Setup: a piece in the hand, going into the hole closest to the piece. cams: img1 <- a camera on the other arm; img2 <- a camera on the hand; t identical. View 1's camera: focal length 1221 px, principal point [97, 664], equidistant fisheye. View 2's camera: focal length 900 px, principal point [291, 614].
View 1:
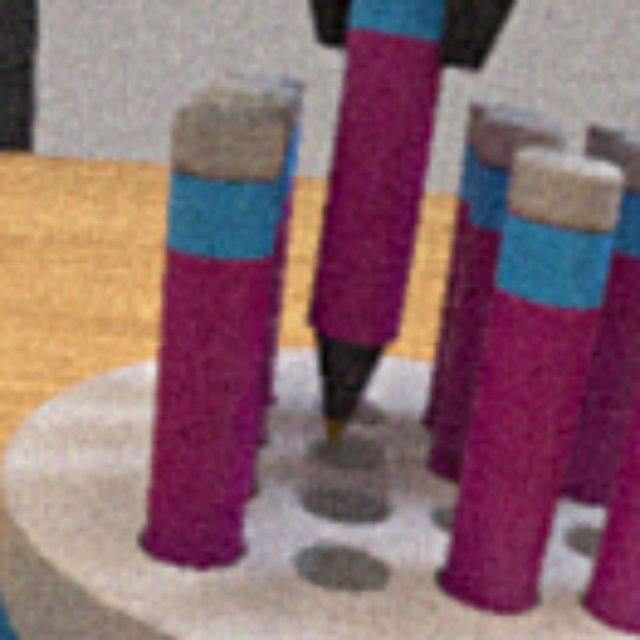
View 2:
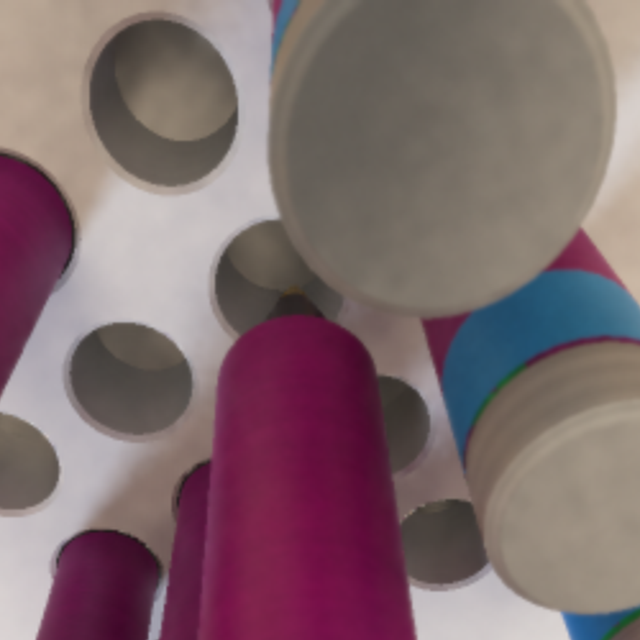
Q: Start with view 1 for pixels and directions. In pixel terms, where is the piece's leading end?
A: [332, 444]
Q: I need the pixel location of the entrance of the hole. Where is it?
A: [344, 502]
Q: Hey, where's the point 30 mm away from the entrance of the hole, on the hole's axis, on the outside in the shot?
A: [365, 361]
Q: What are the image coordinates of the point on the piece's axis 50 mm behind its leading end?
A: [375, 191]
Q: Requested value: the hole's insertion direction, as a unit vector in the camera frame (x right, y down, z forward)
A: [-0.04, 0.84, 0.54]
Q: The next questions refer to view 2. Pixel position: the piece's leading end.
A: [293, 291]
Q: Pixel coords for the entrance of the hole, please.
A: [280, 289]
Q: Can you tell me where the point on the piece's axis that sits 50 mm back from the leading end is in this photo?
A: [303, 555]
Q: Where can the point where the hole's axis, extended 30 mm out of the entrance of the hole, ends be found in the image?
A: [280, 388]
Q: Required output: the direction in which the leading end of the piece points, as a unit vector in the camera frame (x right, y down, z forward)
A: [-0.02, -0.73, 0.69]
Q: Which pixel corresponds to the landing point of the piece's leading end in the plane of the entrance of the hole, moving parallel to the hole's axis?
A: [292, 254]
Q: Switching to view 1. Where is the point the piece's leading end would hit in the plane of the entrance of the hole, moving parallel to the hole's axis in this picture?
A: [323, 506]
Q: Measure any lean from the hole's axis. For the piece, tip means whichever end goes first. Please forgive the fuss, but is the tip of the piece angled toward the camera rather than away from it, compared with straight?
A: Yes
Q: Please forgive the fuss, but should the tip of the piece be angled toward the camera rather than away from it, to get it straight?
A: No
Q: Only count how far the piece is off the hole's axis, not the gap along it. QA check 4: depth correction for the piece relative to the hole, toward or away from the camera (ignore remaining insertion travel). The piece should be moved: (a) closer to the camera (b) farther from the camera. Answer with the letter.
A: b
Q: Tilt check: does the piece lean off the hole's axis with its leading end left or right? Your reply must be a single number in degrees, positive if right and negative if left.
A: -2.2
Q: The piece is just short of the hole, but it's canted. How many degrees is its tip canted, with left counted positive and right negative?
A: +2.2°
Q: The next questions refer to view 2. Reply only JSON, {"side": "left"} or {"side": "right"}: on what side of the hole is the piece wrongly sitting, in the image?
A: {"side": "right"}
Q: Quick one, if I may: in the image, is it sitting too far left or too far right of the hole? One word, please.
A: right
